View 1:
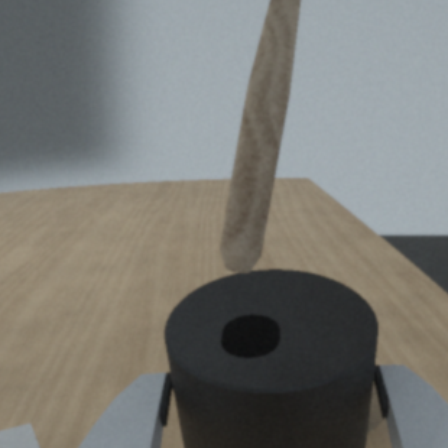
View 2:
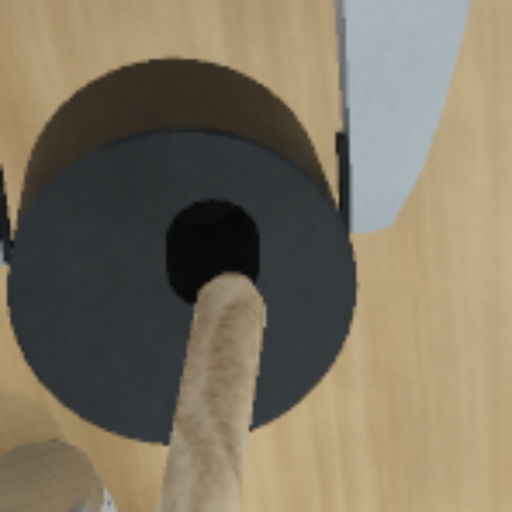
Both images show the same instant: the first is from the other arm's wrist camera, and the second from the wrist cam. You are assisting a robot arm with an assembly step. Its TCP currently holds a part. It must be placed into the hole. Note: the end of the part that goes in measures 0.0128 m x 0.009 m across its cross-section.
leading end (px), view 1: [238, 269]
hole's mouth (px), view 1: [250, 335]
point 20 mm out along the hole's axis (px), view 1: [246, 261]
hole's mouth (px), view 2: [212, 255]
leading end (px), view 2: [233, 293]
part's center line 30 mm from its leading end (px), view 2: [205, 464]
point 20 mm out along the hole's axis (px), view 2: [222, 313]
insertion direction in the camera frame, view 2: [-0.01, -0.59, 0.81]
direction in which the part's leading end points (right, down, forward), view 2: [0.16, -0.81, 0.56]
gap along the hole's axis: 19.4 mm
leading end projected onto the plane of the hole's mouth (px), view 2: [223, 238]
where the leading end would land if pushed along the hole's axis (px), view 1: [242, 341]

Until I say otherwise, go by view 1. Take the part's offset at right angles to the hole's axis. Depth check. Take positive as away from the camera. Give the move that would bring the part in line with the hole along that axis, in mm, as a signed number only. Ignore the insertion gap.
+2.4

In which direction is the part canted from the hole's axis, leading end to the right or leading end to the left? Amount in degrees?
left, 12.7°

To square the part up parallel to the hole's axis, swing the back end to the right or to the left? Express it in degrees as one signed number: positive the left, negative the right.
12.7

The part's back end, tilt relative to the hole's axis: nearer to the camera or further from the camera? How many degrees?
further, 17.7°

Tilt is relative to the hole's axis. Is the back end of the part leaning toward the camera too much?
No
